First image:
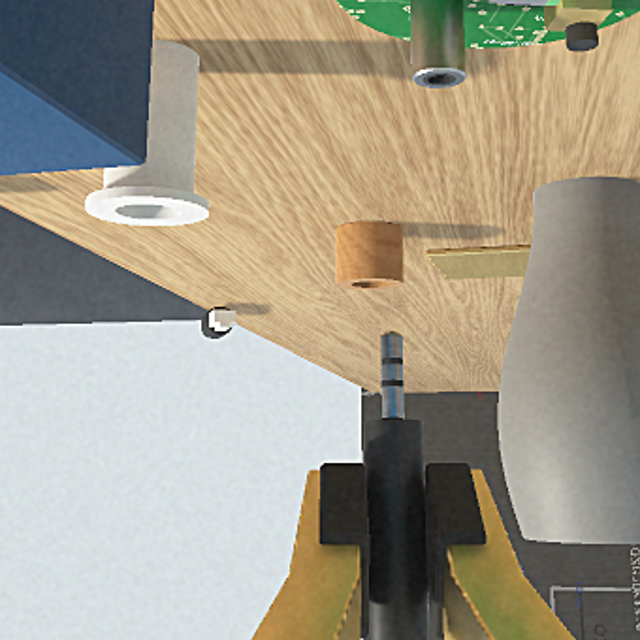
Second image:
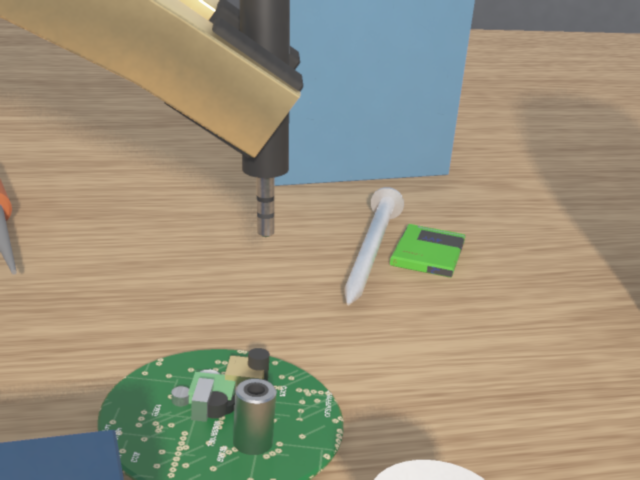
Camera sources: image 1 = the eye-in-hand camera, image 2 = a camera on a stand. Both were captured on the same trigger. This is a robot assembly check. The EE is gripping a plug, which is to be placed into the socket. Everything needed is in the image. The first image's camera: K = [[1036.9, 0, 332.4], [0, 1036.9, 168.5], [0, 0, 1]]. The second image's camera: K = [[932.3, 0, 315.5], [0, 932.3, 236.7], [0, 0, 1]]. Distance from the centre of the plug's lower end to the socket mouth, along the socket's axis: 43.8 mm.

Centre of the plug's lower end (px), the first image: (391, 333)
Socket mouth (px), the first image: (439, 79)
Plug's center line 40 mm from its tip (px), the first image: (397, 601)
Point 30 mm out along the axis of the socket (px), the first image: (444, 249)
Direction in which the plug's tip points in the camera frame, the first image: [0.00, -0.94, 0.34]
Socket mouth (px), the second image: (256, 389)
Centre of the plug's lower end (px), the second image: (265, 234)
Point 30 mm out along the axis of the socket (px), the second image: (263, 274)
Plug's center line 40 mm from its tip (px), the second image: (264, 35)
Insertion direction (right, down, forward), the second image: [-0.08, 0.90, 0.43]
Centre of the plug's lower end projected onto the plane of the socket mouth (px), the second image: (254, 413)
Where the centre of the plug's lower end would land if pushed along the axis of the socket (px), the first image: (387, 79)
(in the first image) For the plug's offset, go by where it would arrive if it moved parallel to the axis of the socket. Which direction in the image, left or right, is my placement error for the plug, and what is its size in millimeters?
Left, 9.0 mm
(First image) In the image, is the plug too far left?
Yes
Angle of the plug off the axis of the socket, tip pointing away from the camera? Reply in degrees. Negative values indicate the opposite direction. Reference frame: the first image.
3
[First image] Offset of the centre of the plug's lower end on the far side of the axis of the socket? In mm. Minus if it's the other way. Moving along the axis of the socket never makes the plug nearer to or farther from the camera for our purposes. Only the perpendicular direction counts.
-0.9
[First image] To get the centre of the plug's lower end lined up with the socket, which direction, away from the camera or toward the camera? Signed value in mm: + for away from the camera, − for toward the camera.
0.9
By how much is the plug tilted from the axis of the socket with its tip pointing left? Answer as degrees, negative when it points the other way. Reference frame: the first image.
0
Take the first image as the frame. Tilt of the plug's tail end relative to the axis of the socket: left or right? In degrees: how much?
0 degrees
